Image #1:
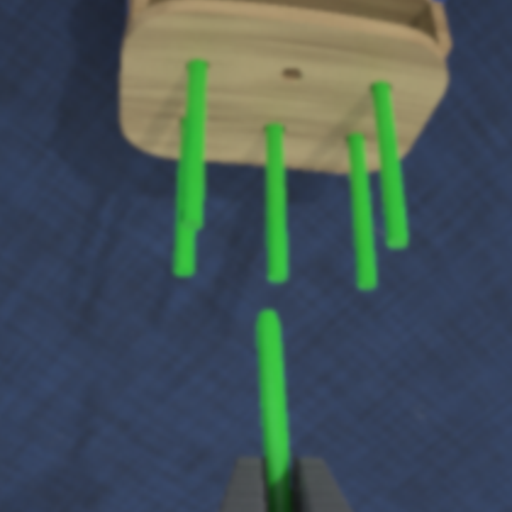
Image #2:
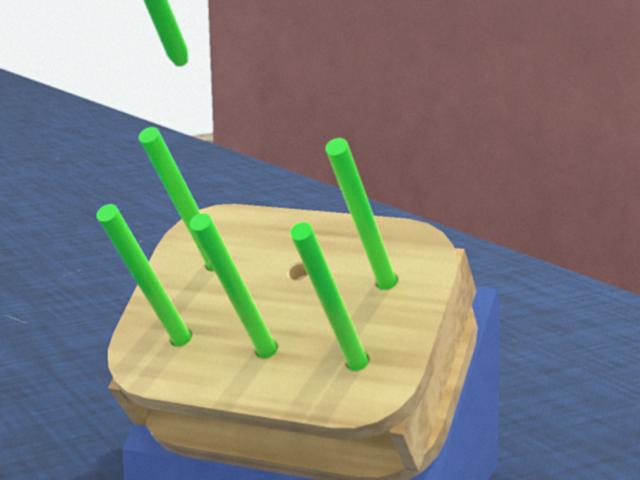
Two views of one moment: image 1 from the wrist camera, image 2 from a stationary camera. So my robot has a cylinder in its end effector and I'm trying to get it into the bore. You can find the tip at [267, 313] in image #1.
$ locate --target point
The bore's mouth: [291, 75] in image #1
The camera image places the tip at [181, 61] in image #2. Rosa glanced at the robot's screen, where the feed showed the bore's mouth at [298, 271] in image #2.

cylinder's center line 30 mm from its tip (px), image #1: [277, 471]
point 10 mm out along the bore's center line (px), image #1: [292, 107]
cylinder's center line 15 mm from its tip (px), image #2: [157, 3]
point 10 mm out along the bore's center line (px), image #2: [285, 243]
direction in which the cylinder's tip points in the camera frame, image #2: [0.22, 0.61, 0.76]
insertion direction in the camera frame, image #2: [0.26, 0.63, 0.73]
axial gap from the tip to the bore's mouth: 62.4 mm
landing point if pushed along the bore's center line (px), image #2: [274, 261]
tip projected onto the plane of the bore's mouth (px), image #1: [263, 66]

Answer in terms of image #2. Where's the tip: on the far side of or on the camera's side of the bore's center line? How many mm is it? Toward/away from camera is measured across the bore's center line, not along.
far side, 5.9 mm

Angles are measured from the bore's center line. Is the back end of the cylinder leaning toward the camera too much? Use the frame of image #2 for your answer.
Yes

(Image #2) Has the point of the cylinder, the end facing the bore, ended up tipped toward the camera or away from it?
Away from it

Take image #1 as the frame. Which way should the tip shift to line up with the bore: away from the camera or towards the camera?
away

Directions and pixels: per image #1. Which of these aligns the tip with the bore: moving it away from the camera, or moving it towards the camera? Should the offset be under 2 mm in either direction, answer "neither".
away

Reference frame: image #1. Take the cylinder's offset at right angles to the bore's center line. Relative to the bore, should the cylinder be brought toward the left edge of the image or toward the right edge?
It should be brought toward the right edge.

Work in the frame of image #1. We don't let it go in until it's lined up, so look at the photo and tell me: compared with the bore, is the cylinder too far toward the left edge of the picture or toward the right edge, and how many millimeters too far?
Toward the left edge, 6.2 mm
